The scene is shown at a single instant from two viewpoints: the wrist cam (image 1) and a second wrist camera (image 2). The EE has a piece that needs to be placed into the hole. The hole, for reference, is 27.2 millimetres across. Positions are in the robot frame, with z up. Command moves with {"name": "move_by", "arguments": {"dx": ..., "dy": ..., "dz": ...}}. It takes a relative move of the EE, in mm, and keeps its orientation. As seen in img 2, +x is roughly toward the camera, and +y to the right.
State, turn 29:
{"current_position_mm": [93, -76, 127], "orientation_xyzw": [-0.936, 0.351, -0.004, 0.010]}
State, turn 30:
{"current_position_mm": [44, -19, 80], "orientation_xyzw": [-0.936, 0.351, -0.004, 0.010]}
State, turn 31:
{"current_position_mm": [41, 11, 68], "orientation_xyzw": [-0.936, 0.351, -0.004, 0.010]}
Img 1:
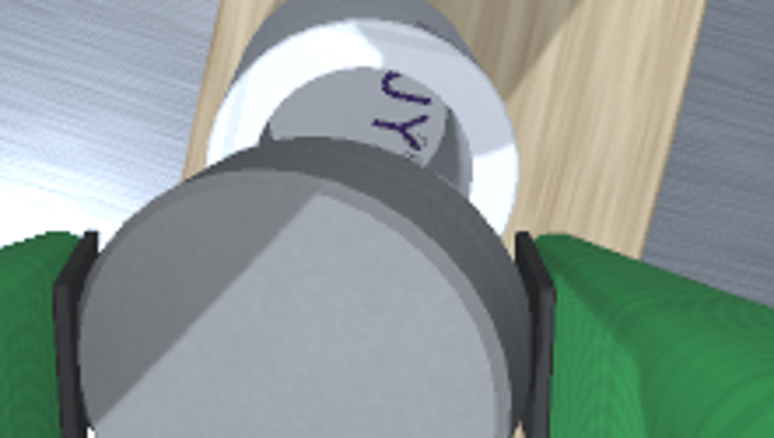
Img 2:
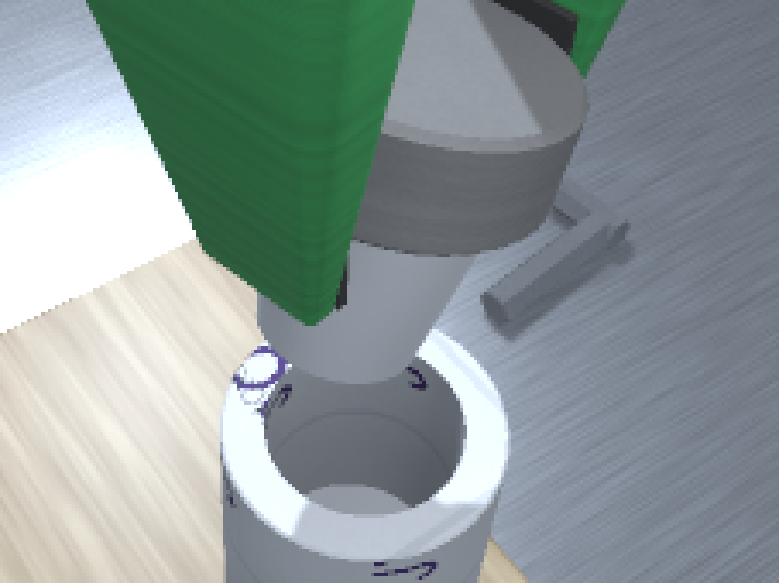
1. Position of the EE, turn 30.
[44, -19, 80]
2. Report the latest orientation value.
[-0.936, 0.351, -0.004, 0.010]
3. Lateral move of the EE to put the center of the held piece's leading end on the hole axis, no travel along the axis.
{"name": "move_by", "arguments": {"dx": 0, "dy": 5, "dz": 0}}
